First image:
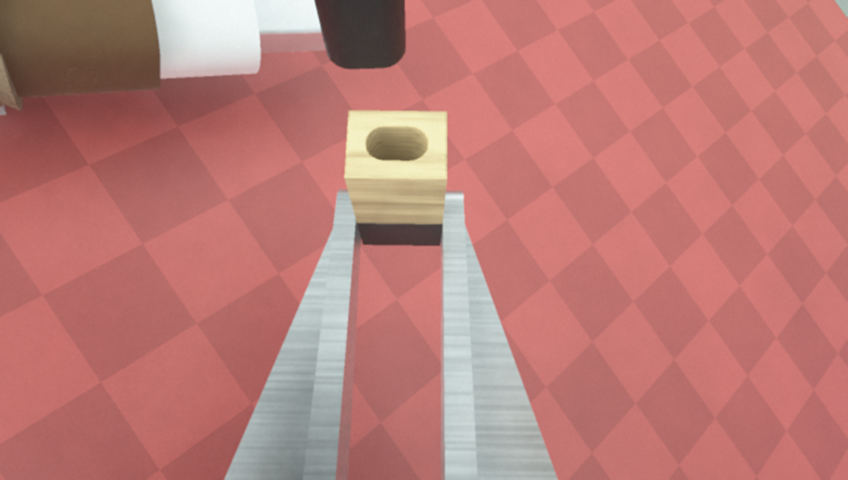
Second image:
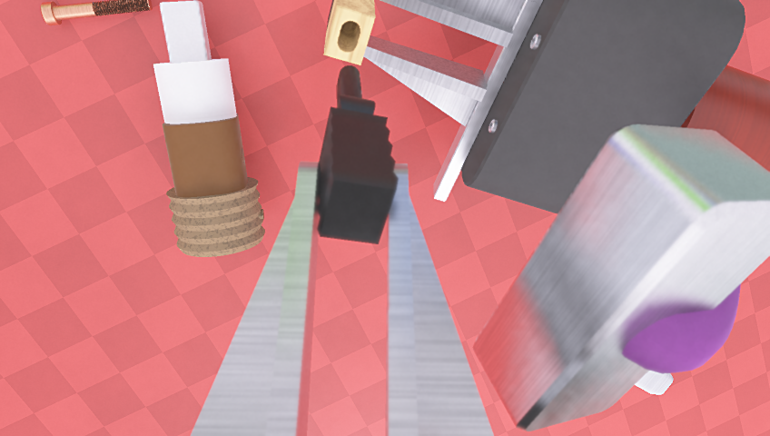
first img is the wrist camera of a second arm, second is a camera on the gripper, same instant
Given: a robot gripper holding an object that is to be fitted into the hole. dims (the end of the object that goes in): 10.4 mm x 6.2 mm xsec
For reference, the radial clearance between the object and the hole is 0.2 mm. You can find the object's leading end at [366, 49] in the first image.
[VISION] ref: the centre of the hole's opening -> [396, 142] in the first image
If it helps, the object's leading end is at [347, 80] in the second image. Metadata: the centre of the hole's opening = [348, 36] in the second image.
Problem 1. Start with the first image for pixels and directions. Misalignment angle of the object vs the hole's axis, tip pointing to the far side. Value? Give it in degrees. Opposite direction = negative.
3
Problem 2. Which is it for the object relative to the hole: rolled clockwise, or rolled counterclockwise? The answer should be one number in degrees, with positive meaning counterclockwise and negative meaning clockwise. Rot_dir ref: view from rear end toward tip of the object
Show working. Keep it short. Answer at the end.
Across its tip, its midline runs from [328, 50] to [403, 48]
Matched to the hole, that would run from [329, 48] to [403, 50]
So it's rolled about 3° counterclockwise
Final answer: 3
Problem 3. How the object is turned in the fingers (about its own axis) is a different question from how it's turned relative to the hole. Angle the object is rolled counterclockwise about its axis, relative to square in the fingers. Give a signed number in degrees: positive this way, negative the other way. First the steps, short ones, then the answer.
Across its tip, its midline runs from [328, 50] to [403, 48]
Square in the fingers, that would run from [329, 57] to [402, 41]
So it's rolled about 13° clockwise
Final answer: -13
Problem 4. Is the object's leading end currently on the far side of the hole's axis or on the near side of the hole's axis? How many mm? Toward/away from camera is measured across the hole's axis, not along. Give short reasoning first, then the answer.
The first image: tip at [366, 49], hole at [396, 142]
The second image: tip at [347, 80], hole at [348, 36]
Let g be the gap along the axis, d the offset away from the first image's camera, and s the offset to the right in the first image
s ≈ -3.1 mm
In the first image it looks 12.3 mm out along the axis: 0.48 g + 0.87 d + 0.03 s = 12.3
In the second image it looks 0.1 mm across the axis (right is positive): -0.99 d + 0.11 s = 0.1
Solving: g = 26.6 mm, d = -0.4 mm
Final answer: 0.4 mm to the near side
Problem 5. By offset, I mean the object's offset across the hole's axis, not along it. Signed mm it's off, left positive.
3.1 mm
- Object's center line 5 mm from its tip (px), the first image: [363, 24]
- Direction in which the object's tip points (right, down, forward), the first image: [-0.01, 0.29, 0.96]
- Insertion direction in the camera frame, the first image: [-0.01, 0.34, 0.94]
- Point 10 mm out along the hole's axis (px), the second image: [348, 48]
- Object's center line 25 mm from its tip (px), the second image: [350, 123]
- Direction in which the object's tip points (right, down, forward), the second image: [-0.08, -0.64, 0.76]
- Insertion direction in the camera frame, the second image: [-0.04, -0.64, 0.77]
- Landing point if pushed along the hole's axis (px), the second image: [348, 45]
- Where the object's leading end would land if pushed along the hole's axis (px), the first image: [379, 146]
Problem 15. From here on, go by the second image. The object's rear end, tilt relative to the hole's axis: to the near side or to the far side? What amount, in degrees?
0°
